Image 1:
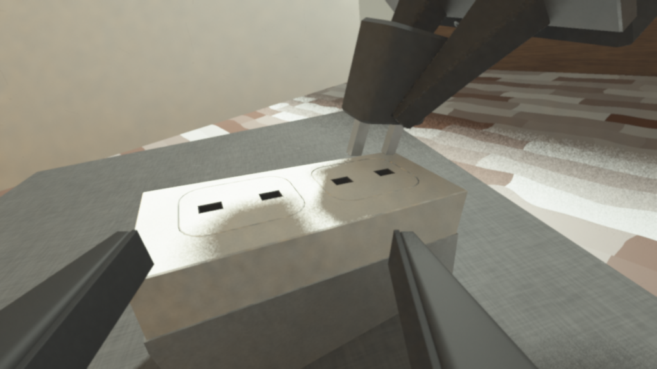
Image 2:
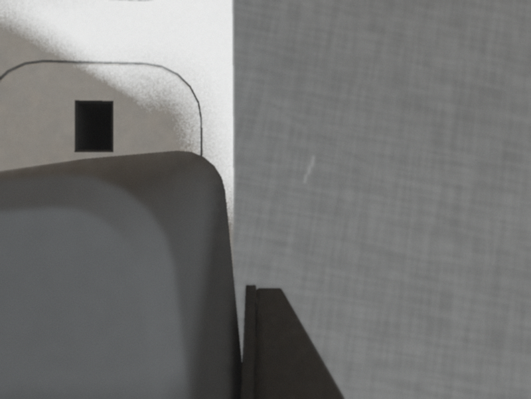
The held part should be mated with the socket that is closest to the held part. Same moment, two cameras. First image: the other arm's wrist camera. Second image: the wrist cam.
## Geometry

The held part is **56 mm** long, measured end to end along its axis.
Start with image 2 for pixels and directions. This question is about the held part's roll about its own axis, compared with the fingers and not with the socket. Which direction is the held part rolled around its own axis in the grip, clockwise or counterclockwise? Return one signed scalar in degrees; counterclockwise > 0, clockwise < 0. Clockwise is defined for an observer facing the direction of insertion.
+5.0
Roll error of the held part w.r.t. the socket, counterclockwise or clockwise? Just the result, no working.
counterclockwise
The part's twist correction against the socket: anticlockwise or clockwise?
The twist correction is clockwise.
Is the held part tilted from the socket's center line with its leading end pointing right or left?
right
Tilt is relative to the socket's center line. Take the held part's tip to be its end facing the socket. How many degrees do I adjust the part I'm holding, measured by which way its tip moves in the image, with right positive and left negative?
-6.0°
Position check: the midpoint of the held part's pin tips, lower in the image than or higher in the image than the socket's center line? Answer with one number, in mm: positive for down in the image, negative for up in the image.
+12
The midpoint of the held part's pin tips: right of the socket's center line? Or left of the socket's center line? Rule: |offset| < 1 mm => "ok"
right
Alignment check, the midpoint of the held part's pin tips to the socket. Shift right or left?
left
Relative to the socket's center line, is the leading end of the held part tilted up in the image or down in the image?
up
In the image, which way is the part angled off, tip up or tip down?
Tip up
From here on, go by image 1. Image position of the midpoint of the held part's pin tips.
[371, 154]
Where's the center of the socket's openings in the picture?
[363, 176]
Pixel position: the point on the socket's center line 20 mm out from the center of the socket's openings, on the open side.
[367, 132]
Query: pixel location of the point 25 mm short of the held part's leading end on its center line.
[386, 104]
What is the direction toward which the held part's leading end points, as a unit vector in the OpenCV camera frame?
[-0.20, 0.86, 0.47]
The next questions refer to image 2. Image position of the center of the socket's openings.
[93, 194]
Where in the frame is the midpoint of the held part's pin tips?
[177, 272]
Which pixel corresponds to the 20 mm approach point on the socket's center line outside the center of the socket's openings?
[59, 187]
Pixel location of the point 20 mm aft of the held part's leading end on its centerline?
[150, 316]
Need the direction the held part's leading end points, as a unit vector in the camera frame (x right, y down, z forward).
[0.00, -0.13, 0.99]
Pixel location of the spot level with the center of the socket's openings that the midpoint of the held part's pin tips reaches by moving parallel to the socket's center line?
[179, 269]
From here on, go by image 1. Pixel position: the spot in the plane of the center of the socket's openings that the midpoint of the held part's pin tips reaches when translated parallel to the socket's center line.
[370, 161]
